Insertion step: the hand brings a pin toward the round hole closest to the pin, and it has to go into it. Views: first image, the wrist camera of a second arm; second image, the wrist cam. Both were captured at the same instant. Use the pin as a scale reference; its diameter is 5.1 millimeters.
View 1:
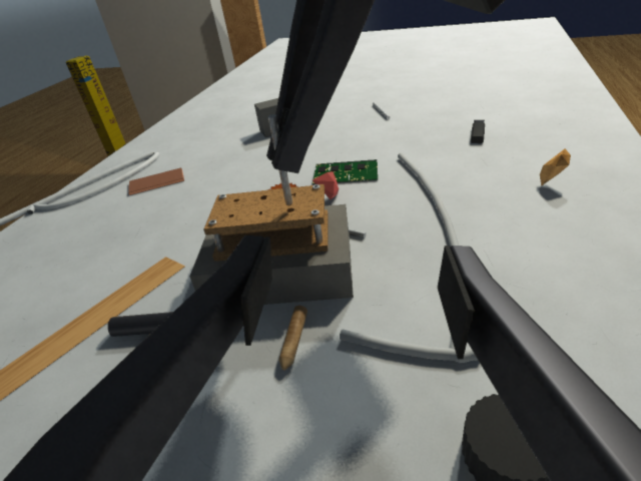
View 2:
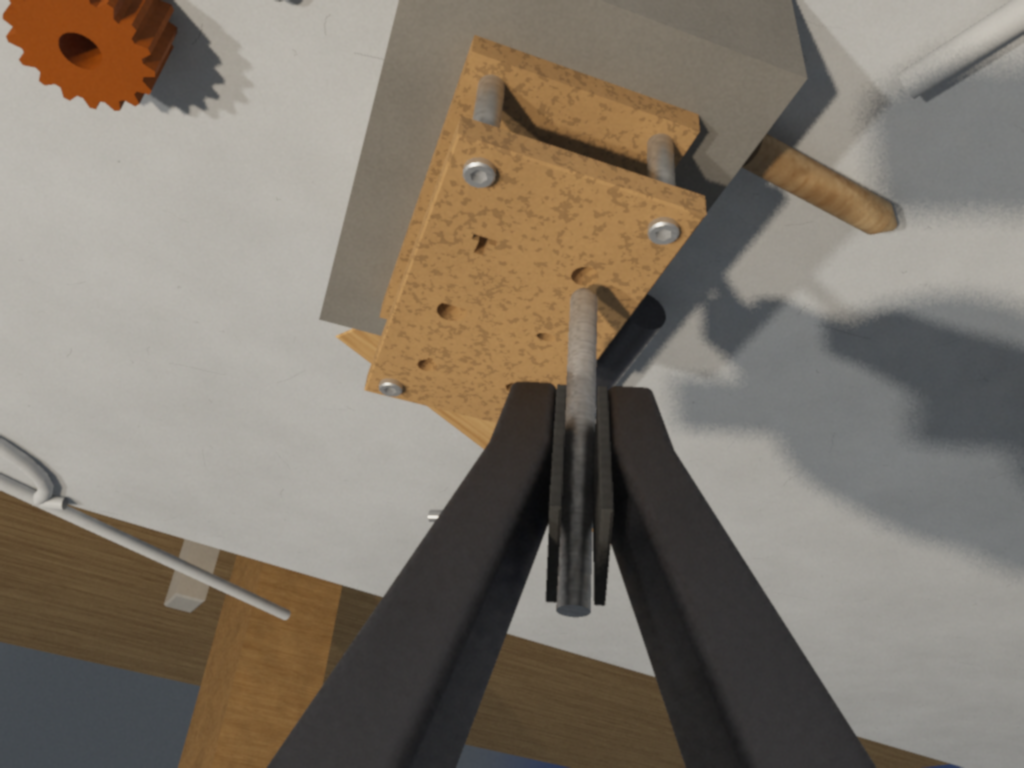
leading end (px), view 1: [289, 205]
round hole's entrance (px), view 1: [290, 210]
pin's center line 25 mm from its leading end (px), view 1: [283, 172]
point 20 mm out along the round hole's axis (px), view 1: [285, 184]
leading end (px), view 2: [584, 291]
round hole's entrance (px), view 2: [585, 276]
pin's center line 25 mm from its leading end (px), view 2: [580, 401]
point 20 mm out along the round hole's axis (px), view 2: [582, 360]
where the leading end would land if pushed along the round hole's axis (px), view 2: [584, 276]
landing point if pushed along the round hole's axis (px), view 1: [290, 210]
